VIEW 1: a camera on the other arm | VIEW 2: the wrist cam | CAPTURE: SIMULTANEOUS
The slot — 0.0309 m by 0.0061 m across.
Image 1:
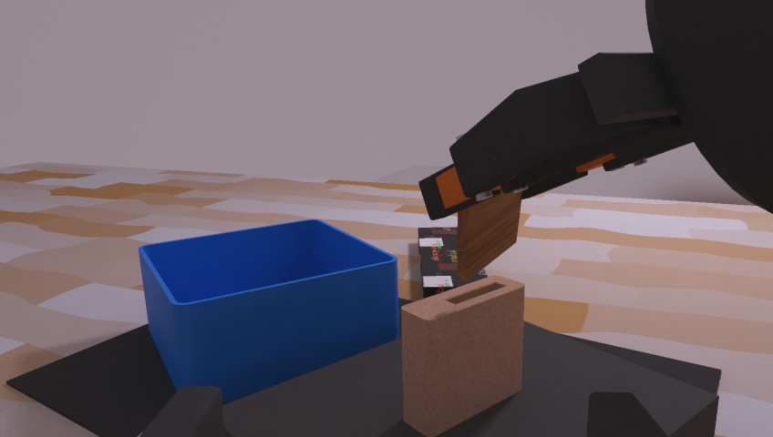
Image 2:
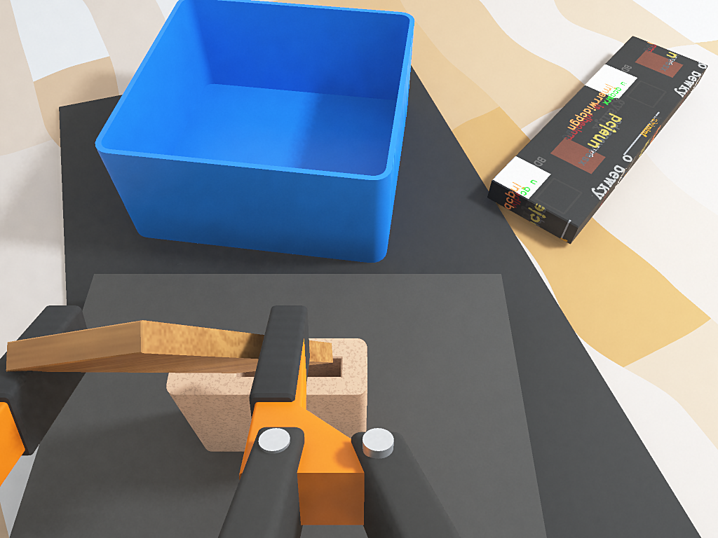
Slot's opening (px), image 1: [476, 292]
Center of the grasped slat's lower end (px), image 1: [487, 258]
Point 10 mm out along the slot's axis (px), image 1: [476, 270]
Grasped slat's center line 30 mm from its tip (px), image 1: [490, 208]
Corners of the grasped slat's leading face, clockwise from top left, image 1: [456, 275], [507, 236], [516, 242], [465, 282]
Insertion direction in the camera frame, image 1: [0.03, 0.97, 0.24]
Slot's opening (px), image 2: [288, 366]
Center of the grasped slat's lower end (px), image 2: [282, 358]
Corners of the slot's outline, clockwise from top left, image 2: [238, 357], [341, 357], [340, 376], [235, 376]
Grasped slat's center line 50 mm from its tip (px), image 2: [148, 351]
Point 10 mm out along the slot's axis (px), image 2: [285, 351]
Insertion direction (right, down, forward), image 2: [0.00, 0.57, 0.82]
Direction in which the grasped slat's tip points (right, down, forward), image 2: [0.39, 0.16, 0.91]
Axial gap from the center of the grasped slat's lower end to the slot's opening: 16 mm
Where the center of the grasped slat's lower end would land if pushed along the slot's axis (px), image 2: [288, 384]
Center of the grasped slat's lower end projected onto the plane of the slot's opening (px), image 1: [486, 295]
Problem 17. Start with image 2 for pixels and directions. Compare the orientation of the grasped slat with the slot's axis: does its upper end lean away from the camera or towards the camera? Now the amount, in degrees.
Towards, 18 degrees
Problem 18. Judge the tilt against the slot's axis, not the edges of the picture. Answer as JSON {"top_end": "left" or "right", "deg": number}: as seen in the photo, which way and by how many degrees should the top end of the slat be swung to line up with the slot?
{"top_end": "right", "deg": 29}
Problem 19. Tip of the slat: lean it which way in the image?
Left
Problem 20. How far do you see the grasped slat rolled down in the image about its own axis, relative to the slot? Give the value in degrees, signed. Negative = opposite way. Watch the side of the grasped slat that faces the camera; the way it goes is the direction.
0
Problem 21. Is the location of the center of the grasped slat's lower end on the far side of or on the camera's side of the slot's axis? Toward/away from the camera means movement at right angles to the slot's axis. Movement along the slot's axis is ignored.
Camera's side
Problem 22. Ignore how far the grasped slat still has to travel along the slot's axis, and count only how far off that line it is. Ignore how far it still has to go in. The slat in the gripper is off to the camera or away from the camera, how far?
To the camera, 5 mm.
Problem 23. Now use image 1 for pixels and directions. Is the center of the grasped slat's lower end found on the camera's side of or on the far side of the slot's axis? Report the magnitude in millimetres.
Camera's side, 4 mm
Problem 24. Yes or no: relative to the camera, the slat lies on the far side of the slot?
No
